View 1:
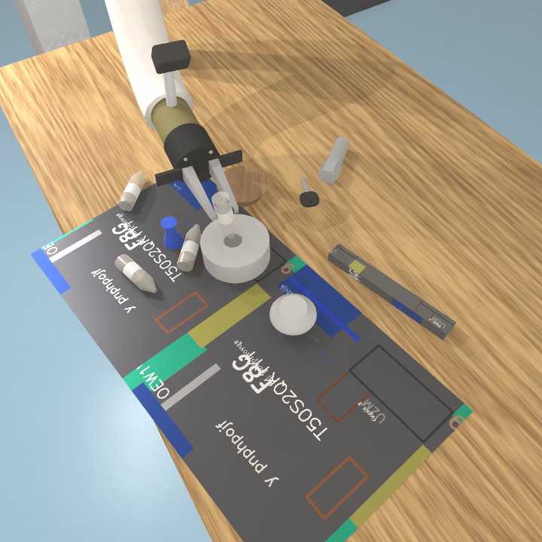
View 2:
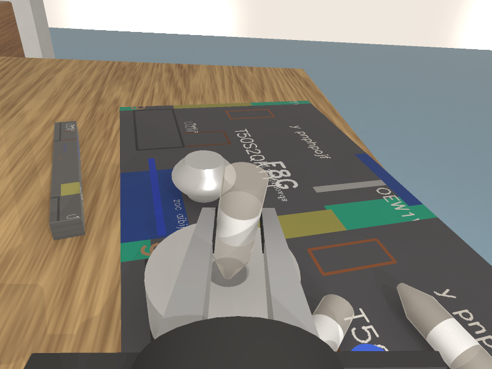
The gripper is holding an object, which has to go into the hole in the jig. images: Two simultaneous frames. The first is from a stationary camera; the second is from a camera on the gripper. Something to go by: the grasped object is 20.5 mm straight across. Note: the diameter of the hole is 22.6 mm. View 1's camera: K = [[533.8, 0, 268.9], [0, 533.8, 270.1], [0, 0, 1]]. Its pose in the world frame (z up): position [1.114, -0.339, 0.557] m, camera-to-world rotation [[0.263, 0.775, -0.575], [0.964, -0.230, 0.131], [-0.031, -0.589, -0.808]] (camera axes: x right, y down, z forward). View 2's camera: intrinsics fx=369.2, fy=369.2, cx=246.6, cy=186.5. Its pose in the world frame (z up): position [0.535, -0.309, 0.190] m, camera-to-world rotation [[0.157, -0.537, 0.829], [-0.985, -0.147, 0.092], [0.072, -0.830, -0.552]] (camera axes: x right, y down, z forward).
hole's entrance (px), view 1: (232, 239)
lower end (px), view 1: (231, 237)
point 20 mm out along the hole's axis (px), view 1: (231, 229)
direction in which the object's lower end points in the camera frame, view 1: [0.13, 0.61, 0.78]
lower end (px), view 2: (227, 275)
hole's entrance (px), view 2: (227, 270)
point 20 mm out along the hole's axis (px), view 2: (229, 244)
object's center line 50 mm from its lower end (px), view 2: (239, 209)
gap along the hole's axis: 0.0 cm
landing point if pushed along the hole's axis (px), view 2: (227, 276)
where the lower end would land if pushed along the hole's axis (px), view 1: (231, 237)

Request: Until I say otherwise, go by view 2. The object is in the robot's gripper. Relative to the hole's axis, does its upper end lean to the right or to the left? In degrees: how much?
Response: right, 4°

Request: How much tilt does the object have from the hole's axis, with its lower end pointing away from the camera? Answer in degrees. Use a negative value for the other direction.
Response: 4

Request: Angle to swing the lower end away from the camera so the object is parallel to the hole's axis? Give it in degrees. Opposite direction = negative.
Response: -4

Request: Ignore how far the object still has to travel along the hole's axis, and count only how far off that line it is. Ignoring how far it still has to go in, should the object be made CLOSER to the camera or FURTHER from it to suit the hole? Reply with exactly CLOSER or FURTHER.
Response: FURTHER

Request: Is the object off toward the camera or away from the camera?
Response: toward the camera

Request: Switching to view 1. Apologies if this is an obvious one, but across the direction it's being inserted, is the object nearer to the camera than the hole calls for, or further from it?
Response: further

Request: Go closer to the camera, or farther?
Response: Closer.
